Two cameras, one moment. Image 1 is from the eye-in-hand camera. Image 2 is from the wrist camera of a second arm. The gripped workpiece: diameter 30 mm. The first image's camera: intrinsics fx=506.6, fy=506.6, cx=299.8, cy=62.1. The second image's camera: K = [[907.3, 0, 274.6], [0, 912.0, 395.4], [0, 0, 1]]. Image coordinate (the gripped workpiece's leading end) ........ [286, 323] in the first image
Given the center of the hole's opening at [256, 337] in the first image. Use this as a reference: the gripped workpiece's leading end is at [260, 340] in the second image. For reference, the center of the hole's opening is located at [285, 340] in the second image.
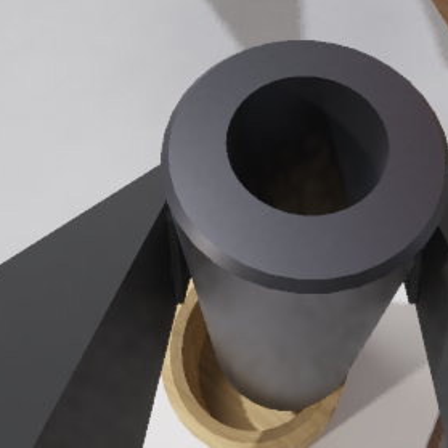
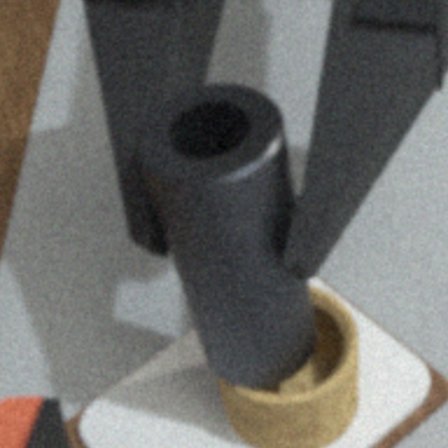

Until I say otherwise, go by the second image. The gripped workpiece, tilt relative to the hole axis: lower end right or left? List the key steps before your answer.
Lower end at [260, 340]
50 mm back along its center line: [226, 201]
If it were straight, that would be at [238, 202]
The difference has a component of 11.8 px left
At about 4.63 px/mm, that's 11.8 / 4.63 = 2.5 mm
Its tail end leans asin(2.5 / 50) = 3° that way, so its lower end points right
=> Right
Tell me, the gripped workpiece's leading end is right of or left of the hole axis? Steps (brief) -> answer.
Lower end at [260, 340], hole at [285, 340]
Gap along the axis ≈ 1.2 mm
Pushed straight in, it lands at [260, 343]
Its miss has a component of 24.8 px left
Scale that way ≈ 3.81 px/mm
Offset = 24.8 / 3.81 = 6.5 mm
=> Left
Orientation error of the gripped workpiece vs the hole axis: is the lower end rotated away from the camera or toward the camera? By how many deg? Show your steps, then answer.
If it were straight, the gripped workpiece would be seen about 37° from end-on
It's seen about 38° from end-on
Its tail end leans 38 - 37 = 1° away from the camera, so its lower end points toward the camera
=> Toward, 1°
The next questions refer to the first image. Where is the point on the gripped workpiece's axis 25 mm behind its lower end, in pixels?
[291, 283]
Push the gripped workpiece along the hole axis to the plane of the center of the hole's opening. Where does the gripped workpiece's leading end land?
[286, 325]
